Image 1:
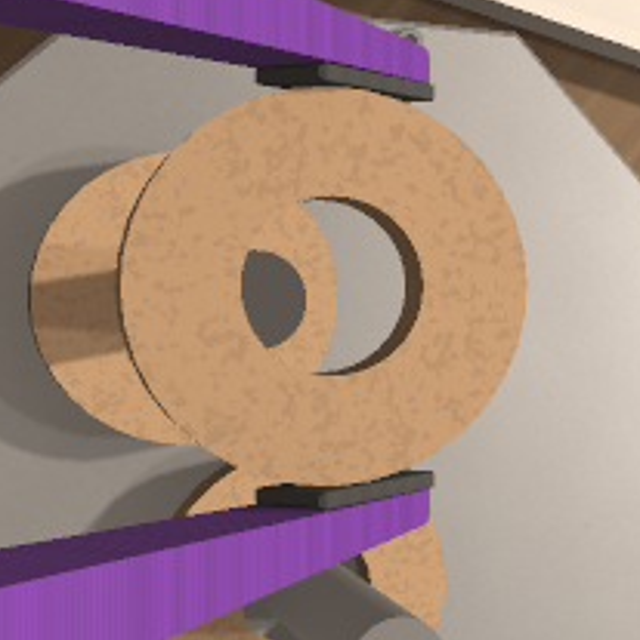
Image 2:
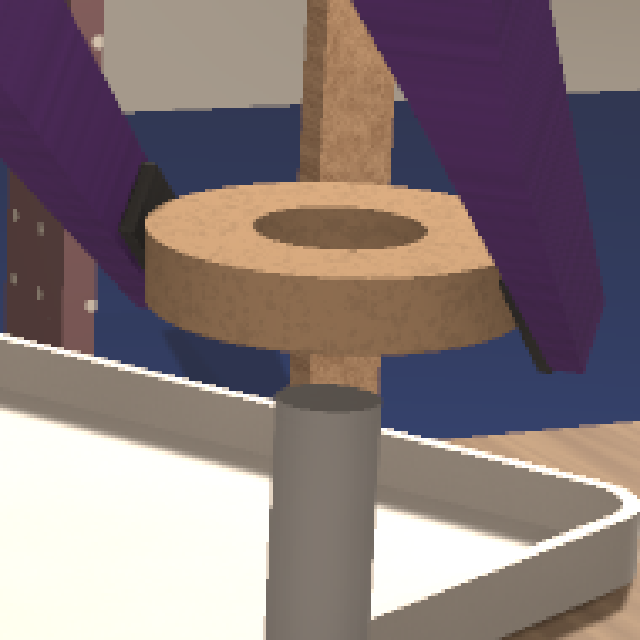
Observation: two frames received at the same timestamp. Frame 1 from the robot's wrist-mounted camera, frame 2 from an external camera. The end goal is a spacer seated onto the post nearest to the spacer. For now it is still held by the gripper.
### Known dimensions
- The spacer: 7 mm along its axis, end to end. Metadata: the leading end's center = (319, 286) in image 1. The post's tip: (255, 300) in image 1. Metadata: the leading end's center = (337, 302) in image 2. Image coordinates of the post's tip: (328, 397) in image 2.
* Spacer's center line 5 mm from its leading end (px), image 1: (329, 286)
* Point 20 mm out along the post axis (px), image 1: (295, 301)
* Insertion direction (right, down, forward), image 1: [-0.44, 0.00, 0.90]
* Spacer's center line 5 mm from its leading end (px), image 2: (339, 252)
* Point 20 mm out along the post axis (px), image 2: (338, 193)
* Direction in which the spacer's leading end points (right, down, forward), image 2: [-0.04, 0.95, 0.32]
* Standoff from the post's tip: 8.3 mm
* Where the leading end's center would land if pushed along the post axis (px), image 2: (333, 385)
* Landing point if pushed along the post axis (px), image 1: (302, 286)
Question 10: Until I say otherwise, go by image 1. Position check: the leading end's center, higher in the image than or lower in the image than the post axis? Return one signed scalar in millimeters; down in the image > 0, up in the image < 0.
-1.4
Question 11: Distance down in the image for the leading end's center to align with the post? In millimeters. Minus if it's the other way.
1.4
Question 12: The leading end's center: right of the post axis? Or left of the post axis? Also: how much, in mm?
Right, 4.6 mm
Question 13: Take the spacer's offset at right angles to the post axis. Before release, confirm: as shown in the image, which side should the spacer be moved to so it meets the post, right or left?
Left
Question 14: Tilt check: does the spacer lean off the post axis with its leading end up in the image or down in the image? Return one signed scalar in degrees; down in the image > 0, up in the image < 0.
0
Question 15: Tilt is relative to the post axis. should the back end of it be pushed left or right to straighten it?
right
